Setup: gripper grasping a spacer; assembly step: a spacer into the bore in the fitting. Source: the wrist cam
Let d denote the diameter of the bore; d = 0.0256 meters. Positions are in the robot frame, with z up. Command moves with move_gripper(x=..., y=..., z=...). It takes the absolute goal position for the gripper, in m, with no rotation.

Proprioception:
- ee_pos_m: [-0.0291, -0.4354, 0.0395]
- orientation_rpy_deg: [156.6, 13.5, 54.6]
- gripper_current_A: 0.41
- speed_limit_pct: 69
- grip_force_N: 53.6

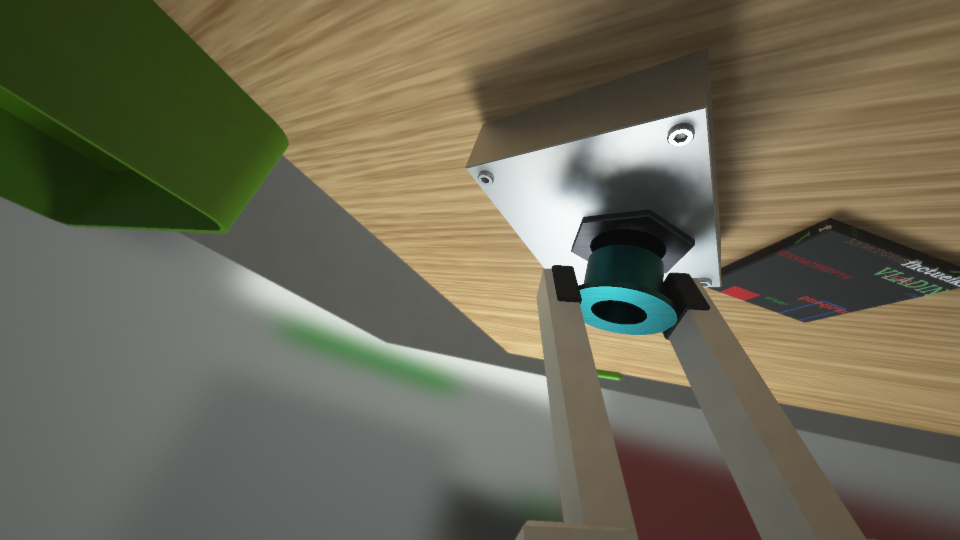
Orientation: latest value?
[156.6, 13.5, 54.6]
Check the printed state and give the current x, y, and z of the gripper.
[-0.0291, -0.4354, 0.0395]
